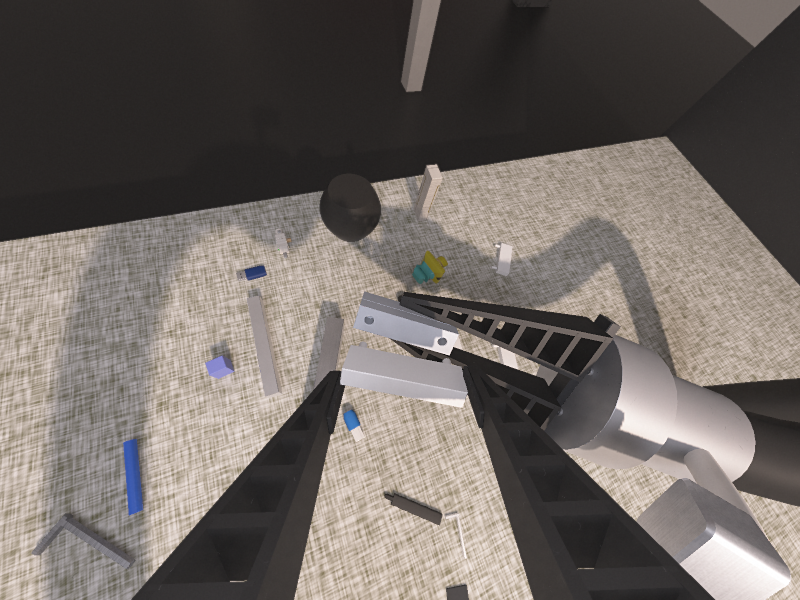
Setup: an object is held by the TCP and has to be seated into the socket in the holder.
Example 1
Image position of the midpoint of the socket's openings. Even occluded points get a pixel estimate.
[406, 331]
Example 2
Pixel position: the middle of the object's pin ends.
[405, 352]
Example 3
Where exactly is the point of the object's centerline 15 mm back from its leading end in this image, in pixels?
[404, 369]
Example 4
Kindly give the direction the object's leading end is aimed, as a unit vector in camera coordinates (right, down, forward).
[0.04, -0.38, 0.92]
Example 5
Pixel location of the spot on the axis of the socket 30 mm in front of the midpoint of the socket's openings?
[407, 359]
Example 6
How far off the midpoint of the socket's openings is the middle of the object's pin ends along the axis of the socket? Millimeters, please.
19 mm
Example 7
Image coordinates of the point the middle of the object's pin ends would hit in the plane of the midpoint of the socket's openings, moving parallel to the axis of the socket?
[404, 336]
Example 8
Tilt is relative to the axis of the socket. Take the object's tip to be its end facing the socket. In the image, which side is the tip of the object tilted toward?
Right
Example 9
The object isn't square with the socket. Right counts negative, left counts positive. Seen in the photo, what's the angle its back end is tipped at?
2°
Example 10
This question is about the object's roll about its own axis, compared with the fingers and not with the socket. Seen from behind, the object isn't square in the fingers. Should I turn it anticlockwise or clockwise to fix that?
anticlockwise
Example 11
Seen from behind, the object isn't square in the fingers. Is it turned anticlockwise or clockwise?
clockwise
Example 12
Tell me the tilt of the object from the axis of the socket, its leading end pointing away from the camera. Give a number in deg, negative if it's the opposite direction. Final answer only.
-1
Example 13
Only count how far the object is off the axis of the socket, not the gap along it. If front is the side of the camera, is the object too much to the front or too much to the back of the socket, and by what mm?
Too much to the back, 3 mm.
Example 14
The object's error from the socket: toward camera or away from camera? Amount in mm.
Away from camera, 3 mm.
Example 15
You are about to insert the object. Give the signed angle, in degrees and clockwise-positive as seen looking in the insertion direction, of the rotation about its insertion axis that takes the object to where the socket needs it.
+7°
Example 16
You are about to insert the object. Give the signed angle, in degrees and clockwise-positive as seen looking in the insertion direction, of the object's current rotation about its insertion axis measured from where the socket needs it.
-7°
